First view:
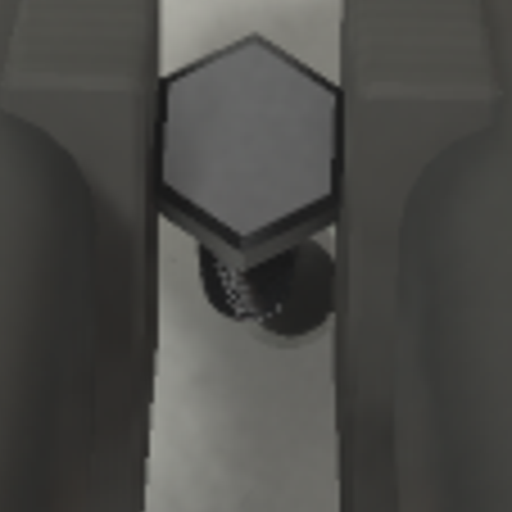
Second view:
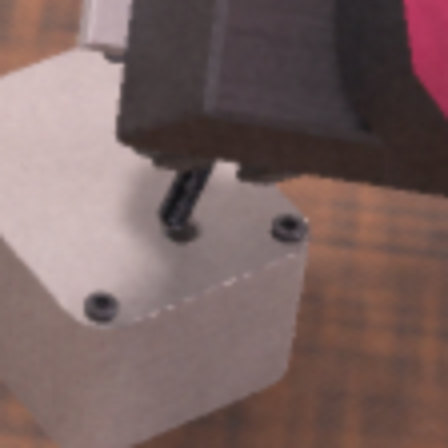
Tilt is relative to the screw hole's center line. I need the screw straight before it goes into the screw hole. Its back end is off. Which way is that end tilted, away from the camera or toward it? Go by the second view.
Away from the camera.

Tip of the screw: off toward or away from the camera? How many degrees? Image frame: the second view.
Toward, 2°

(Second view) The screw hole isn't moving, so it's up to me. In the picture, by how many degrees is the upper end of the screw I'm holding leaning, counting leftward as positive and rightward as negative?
-14°

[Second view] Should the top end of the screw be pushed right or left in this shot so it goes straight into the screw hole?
Left.

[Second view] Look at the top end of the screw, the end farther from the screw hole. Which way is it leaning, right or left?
Right

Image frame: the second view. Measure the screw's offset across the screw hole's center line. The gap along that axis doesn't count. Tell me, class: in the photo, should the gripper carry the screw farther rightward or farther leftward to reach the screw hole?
It should carry it farther rightward.

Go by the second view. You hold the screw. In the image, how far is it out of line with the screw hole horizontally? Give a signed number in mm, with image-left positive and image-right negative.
+2.0 mm

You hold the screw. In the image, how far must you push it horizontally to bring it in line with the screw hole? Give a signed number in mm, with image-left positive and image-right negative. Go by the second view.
-2.0 mm
